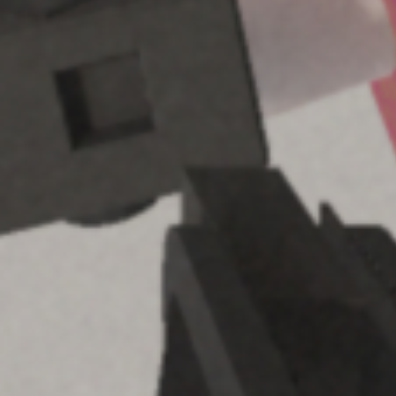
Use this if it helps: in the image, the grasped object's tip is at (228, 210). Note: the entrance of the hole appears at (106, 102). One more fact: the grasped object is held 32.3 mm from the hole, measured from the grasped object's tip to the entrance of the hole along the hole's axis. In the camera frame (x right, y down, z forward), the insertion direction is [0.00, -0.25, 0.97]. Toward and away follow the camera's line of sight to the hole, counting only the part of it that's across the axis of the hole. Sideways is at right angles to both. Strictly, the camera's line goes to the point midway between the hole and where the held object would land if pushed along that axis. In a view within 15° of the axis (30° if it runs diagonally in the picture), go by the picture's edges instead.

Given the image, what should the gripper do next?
Roll the grasped object 15 degrees counterclockwise, as seen from its rear end. Shift the grasped object 8.4 mm left and 6.2 mm toward the camera. Then push it straight in.

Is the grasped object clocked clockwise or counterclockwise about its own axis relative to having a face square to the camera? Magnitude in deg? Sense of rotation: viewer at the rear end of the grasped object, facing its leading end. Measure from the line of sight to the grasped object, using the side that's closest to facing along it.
28 degrees clockwise

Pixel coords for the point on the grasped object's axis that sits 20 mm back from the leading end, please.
(269, 291)

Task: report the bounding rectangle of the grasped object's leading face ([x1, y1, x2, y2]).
[178, 166, 278, 255]

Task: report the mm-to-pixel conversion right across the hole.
7.3

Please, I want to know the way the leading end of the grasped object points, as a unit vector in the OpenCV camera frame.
[0.00, -0.25, 0.97]

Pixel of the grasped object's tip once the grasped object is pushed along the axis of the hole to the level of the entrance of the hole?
(179, 117)

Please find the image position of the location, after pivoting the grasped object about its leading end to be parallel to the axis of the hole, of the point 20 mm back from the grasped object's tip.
(269, 291)

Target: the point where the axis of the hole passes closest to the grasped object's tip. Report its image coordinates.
(139, 193)

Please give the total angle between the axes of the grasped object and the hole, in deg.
0
